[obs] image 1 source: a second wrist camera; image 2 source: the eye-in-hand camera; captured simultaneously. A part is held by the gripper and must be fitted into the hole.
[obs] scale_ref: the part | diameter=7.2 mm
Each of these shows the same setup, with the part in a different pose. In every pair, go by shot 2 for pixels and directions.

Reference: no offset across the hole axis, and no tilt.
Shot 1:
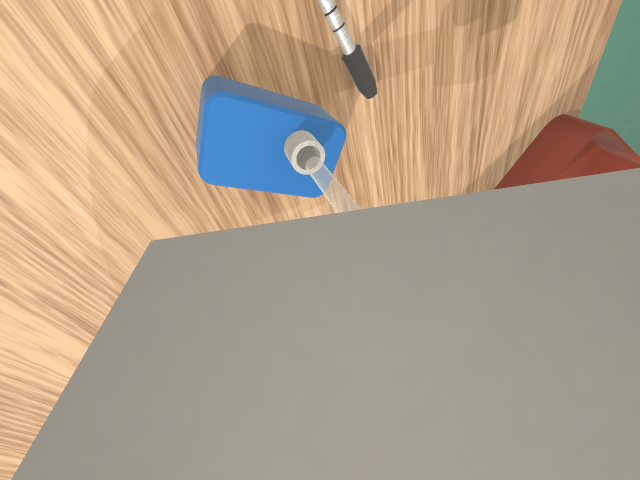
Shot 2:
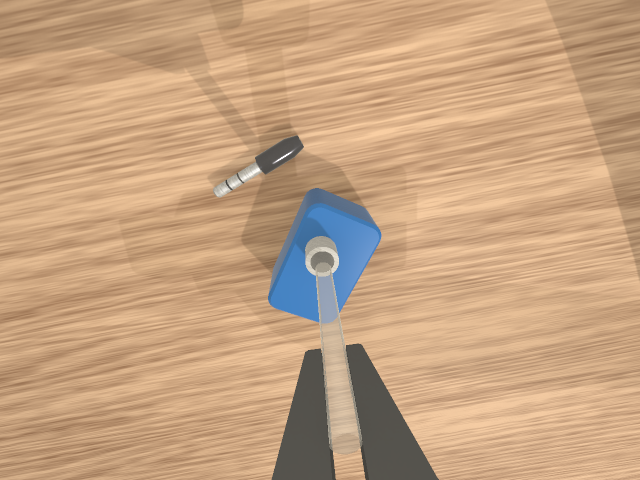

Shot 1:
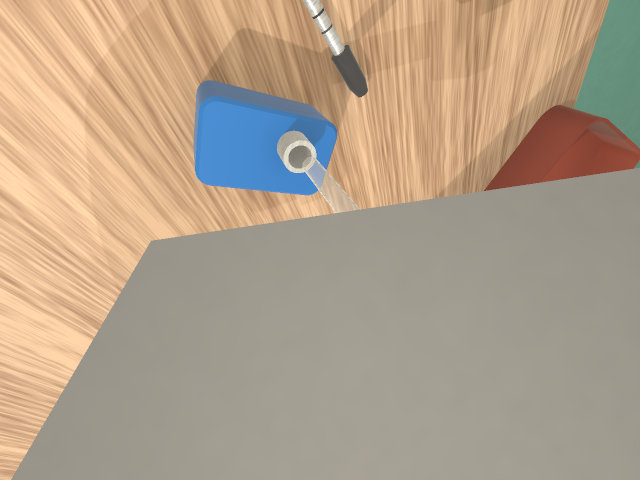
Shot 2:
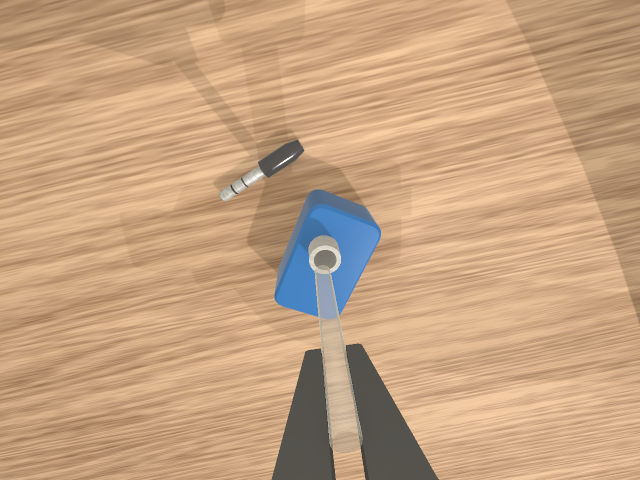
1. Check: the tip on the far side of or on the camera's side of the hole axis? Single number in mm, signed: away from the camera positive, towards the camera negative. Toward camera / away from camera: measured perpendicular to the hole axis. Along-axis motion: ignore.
-1

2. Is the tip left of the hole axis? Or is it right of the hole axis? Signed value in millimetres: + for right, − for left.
-2

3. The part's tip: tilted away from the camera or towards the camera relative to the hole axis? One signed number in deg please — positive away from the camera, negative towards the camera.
2

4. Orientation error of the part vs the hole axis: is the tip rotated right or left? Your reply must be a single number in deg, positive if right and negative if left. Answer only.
0
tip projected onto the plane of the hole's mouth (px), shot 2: [320, 258]
